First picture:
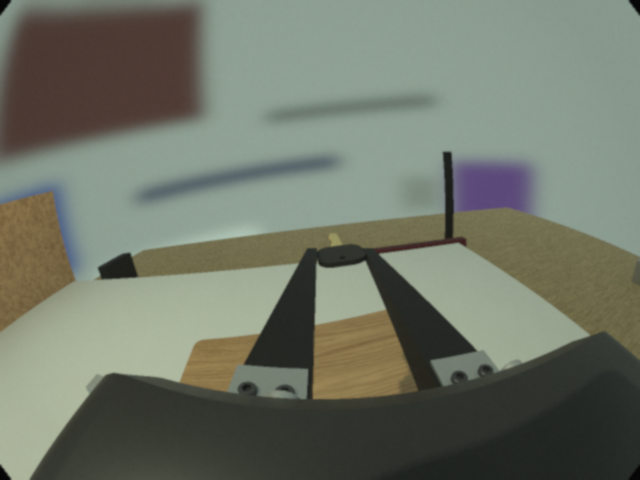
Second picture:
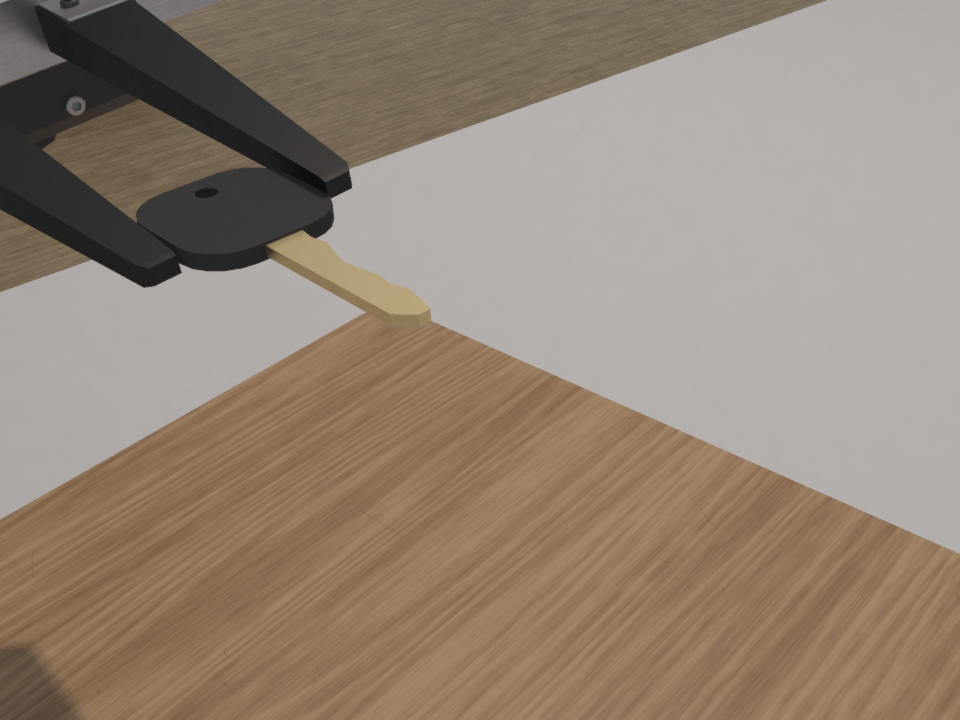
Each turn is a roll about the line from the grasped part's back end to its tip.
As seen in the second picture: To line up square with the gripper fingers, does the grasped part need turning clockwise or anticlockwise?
Anticlockwise
